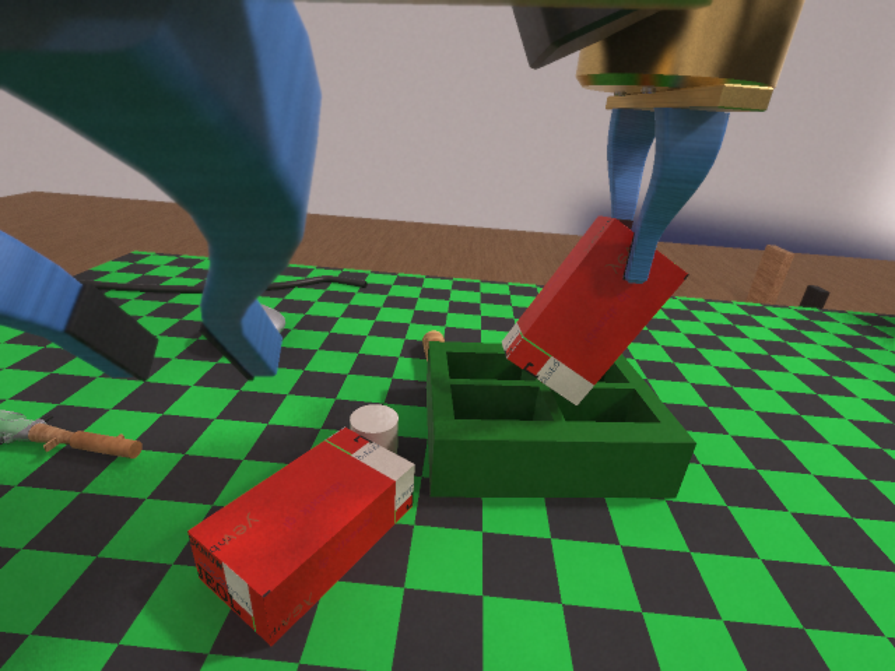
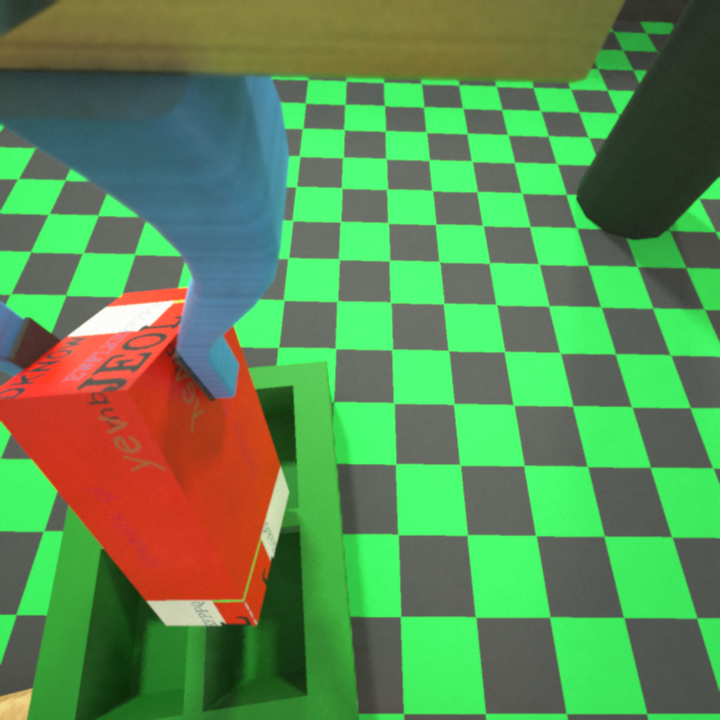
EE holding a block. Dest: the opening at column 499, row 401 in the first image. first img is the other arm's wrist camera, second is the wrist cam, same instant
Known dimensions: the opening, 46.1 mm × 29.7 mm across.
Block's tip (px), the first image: [537, 372]
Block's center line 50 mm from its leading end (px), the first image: [606, 288]
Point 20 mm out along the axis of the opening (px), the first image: [504, 365]
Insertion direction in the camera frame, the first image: [-0.07, 0.90, 0.44]
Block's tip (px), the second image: [235, 549]
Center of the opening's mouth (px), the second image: [255, 610]
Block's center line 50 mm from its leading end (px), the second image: [172, 422]
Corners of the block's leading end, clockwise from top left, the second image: [220, 494], [289, 491], [256, 625], [166, 625]
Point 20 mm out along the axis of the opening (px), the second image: [239, 618]
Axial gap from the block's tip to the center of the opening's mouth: 15.3 mm
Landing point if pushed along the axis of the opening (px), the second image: [247, 550]
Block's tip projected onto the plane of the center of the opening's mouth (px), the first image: [532, 399]

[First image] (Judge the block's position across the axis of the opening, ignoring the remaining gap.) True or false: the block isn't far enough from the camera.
False

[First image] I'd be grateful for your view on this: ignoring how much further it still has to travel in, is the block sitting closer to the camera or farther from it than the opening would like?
farther

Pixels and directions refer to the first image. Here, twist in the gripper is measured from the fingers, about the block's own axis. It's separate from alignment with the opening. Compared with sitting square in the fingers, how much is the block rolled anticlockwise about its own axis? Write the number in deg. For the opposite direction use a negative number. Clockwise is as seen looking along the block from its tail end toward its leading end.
-4

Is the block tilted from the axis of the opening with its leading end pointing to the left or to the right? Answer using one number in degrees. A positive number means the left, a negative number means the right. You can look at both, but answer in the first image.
28

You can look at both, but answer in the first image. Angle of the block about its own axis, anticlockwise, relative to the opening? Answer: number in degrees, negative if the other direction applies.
-8

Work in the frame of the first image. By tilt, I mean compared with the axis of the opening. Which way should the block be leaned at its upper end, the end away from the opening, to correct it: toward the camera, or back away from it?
Toward the camera
